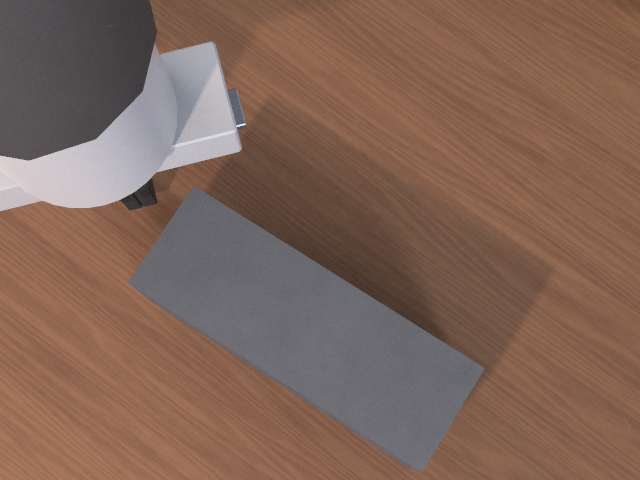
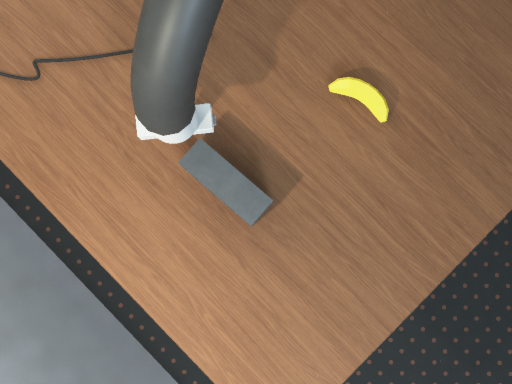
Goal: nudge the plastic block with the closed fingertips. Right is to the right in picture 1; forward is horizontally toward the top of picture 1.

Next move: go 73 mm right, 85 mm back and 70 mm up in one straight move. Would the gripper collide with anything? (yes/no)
yes
